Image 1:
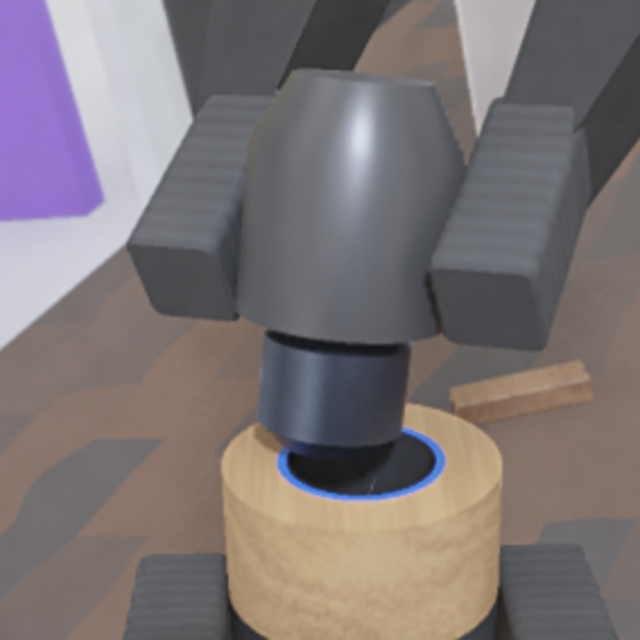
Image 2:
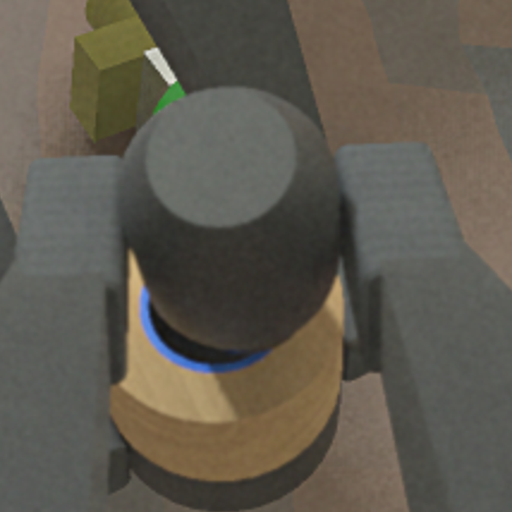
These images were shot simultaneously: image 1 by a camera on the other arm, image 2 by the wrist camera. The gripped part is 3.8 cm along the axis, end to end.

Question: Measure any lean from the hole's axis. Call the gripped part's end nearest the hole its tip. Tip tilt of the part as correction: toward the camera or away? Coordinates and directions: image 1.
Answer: As correction, the tip should be tilted 9° away from the camera.
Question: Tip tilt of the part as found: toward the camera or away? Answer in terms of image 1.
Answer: As found, the tip is tilted 9° toward the camera.
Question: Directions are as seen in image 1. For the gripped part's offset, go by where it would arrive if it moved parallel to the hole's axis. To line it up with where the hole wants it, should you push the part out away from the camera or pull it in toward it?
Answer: Pull in
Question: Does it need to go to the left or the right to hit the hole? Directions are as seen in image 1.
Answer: right
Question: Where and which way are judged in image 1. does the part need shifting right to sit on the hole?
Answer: yes
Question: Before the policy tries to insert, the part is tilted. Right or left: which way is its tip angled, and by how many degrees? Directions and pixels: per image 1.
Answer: Left, 7 degrees
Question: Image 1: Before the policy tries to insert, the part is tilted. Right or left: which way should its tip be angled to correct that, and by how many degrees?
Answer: Right, 7 degrees
